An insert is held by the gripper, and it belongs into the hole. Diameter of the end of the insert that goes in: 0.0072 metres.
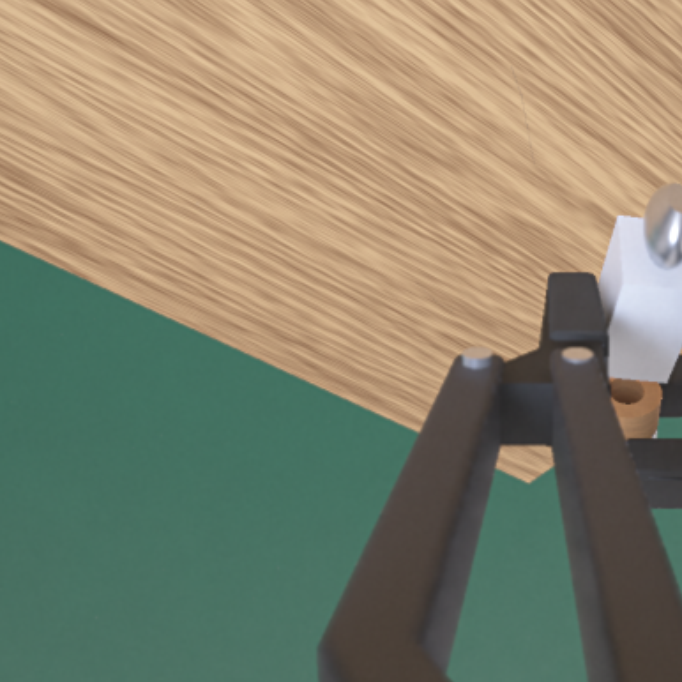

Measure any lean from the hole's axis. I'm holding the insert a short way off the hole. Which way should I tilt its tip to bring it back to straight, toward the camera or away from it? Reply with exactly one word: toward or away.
toward
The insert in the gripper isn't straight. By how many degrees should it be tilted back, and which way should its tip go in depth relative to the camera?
7°, tip toward the camera
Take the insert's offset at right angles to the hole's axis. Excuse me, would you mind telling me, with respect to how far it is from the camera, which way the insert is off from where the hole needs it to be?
Too near the camera
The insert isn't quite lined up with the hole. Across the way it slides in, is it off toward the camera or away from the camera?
toward
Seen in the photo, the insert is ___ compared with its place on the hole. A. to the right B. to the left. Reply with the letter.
B
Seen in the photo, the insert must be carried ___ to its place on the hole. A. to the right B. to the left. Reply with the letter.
A
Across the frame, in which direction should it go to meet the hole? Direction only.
right
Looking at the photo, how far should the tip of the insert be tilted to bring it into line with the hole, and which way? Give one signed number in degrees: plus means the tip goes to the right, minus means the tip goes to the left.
9°
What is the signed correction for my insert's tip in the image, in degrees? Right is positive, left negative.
9°
